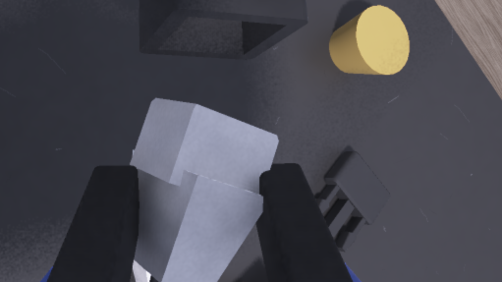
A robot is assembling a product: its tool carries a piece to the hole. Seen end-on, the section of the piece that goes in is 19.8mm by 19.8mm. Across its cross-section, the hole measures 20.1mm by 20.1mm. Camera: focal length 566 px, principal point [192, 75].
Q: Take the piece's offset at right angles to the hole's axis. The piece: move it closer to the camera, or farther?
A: Closer
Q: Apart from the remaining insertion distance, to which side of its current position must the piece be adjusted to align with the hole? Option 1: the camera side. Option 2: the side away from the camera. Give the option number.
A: 1
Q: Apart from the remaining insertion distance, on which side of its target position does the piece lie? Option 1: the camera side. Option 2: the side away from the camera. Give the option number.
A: 2
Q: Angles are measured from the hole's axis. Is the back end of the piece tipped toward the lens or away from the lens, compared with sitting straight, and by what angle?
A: Away from the lens, 5°
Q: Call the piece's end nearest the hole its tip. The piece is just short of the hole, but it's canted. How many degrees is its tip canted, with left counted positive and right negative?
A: -21°
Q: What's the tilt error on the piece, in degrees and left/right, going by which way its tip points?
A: 21° right
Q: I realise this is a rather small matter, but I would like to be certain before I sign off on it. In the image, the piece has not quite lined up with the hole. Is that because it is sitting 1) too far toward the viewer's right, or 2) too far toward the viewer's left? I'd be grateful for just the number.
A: 2
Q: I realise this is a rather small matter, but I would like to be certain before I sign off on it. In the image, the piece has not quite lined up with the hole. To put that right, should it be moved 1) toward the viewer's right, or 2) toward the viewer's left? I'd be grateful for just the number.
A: 1
